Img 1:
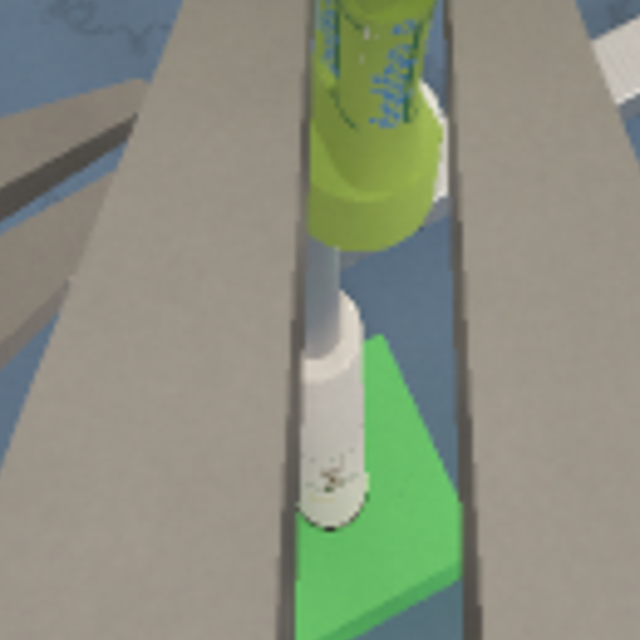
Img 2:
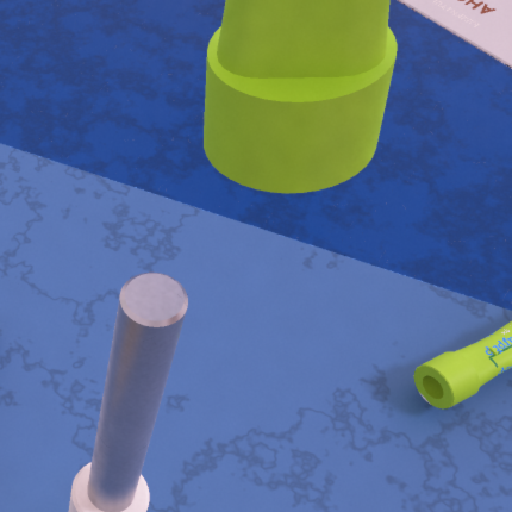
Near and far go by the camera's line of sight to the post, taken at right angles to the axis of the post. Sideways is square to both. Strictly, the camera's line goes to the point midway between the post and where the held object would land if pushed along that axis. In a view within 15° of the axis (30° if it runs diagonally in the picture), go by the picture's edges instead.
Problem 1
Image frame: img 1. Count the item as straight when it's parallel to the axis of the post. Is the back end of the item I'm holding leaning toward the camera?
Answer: No.

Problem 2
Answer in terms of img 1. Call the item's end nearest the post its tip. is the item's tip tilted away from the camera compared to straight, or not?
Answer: no

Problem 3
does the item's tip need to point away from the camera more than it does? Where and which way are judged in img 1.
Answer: yes

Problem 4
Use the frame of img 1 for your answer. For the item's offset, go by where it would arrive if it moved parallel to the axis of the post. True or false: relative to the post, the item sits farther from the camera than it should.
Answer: False

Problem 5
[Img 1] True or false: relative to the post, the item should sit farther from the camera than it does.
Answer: True

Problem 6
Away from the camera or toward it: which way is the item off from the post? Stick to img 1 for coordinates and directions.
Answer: toward

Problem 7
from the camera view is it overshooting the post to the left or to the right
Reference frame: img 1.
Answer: to the right

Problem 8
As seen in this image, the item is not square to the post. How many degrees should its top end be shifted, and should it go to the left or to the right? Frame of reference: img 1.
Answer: 3 degrees, to the left

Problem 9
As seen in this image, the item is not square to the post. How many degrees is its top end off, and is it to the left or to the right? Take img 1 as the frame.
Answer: 3 degrees, to the right

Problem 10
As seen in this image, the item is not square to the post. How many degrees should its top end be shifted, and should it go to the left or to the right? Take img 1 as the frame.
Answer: 3 degrees, to the left
